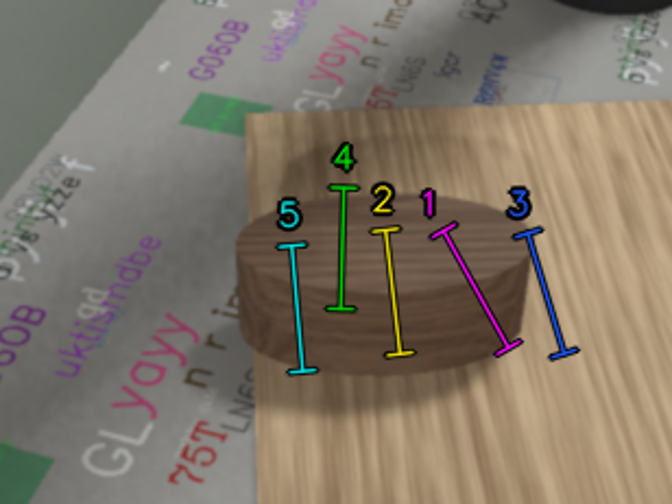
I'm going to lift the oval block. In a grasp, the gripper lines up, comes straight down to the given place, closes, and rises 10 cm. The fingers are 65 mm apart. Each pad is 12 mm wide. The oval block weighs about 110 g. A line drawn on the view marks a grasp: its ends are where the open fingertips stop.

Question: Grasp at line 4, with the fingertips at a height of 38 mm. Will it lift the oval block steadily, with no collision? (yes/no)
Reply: yes
